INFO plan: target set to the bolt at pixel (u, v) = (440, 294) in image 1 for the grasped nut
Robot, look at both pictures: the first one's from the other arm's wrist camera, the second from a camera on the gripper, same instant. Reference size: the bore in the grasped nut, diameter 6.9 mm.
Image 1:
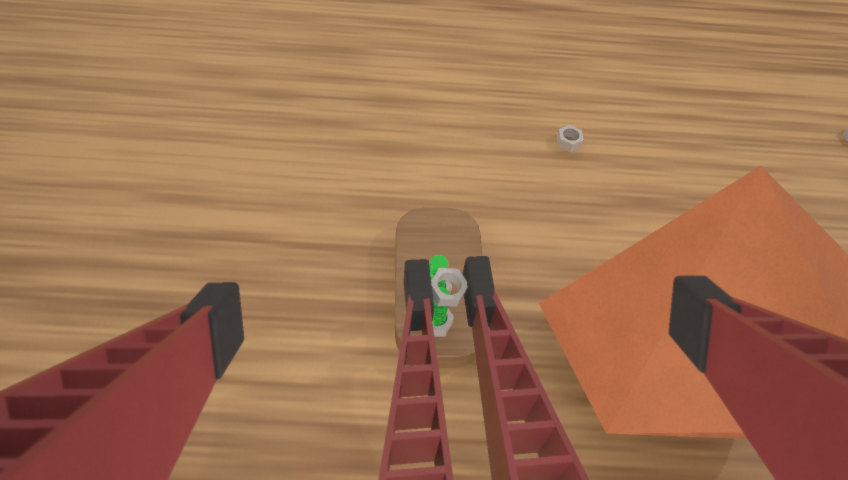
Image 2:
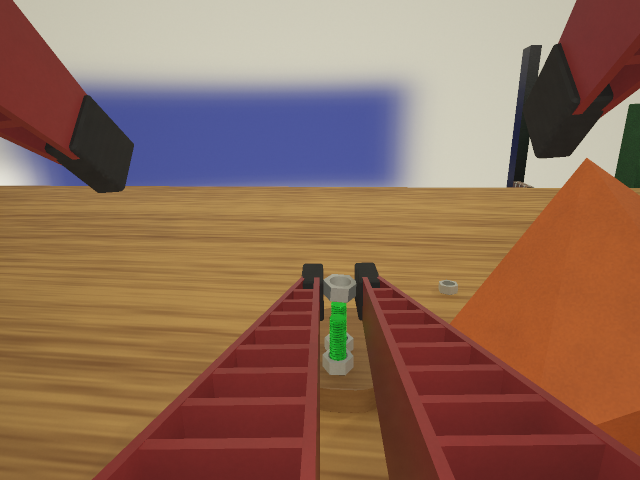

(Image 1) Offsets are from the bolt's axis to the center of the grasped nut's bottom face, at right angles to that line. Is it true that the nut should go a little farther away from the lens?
Yes
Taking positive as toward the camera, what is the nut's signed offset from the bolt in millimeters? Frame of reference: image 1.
+4.5 mm
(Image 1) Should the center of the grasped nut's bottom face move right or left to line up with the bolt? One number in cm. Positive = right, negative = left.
-0.15
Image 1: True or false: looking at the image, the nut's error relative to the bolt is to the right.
True
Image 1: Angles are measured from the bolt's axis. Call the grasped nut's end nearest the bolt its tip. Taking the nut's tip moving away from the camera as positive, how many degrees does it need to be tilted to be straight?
-4°
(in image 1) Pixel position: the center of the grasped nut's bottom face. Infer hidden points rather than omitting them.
(446, 291)
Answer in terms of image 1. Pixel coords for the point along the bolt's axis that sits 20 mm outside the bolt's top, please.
(446, 260)
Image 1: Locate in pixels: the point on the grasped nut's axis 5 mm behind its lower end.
(449, 283)
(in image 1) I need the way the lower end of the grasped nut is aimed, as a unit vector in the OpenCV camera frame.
[-0.14, 0.47, 0.87]
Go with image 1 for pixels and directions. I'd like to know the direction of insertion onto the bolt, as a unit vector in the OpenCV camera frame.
[-0.06, 0.55, 0.83]
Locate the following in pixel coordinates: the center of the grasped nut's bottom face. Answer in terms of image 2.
(339, 295)
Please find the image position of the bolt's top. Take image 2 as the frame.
(337, 317)
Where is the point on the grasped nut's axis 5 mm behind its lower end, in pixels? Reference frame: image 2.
(340, 281)
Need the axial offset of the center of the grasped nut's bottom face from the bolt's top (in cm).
1.07
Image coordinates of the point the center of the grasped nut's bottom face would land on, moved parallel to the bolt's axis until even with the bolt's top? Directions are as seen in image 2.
(339, 324)
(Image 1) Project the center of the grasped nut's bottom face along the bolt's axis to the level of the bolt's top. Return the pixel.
(443, 308)
